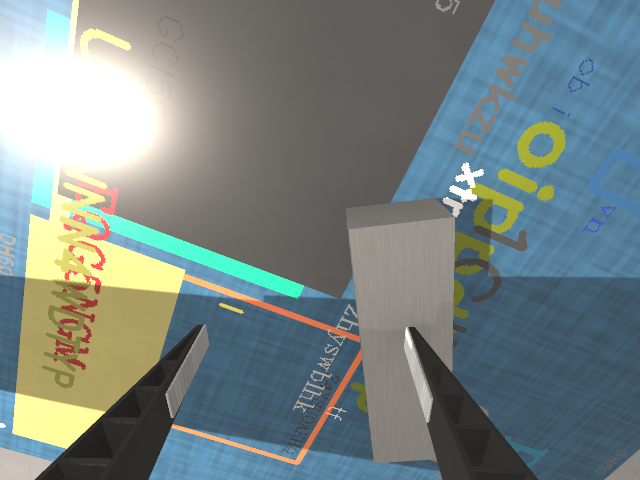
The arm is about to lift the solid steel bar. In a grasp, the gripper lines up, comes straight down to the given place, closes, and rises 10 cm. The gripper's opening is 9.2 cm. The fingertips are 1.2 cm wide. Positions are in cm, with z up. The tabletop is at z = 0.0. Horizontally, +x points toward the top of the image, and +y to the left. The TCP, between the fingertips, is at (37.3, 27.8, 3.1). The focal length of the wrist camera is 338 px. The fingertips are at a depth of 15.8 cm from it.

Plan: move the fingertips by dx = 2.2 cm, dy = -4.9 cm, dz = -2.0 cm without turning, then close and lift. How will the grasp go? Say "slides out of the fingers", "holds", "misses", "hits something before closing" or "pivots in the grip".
pivots in the grip
